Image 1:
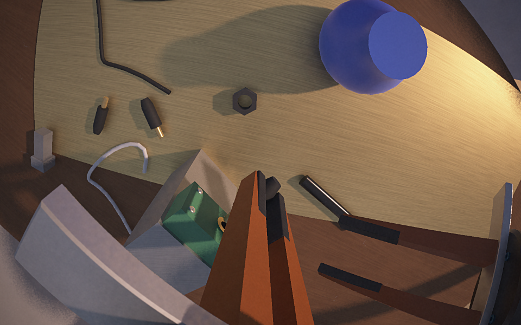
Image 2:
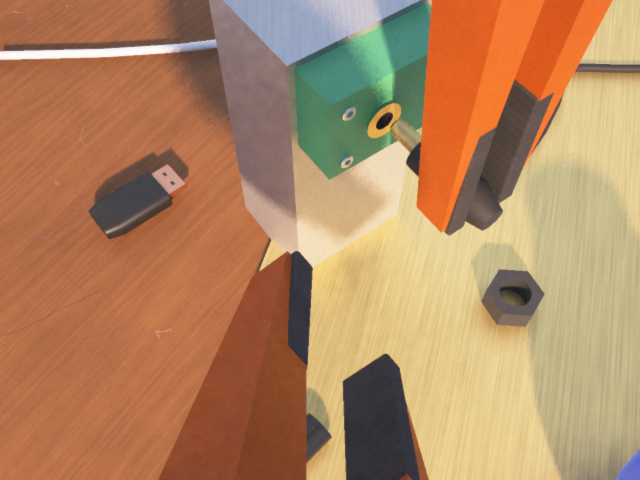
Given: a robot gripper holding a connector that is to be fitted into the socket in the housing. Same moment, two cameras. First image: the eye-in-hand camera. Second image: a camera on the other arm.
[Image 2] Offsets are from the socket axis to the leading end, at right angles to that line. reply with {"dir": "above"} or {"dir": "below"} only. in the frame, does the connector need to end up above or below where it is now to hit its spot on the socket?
{"dir": "below"}
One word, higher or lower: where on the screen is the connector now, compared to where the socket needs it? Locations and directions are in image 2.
higher
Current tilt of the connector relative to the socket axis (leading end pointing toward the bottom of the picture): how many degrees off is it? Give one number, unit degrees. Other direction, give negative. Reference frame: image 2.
-0.6
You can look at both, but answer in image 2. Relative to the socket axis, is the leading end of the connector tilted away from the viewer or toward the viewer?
Toward
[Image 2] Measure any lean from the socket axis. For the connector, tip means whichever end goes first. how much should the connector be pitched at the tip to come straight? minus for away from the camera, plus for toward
-5.3°
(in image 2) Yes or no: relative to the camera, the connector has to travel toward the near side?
Yes
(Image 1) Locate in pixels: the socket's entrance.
[224, 225]
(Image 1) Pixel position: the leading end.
[225, 221]
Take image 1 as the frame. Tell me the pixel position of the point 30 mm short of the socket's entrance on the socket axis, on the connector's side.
[265, 199]
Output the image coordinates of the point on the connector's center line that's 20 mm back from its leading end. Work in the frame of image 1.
[251, 201]
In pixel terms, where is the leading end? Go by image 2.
[395, 124]
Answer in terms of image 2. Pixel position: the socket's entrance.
[384, 120]
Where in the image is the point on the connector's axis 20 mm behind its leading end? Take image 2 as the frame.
[444, 172]
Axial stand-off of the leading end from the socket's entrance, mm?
3 mm
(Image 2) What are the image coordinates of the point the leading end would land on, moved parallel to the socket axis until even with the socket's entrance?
[389, 118]
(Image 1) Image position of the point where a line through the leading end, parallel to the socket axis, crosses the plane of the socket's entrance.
[222, 223]
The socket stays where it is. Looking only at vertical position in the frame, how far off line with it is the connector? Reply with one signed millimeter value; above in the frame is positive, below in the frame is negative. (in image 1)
+2 mm
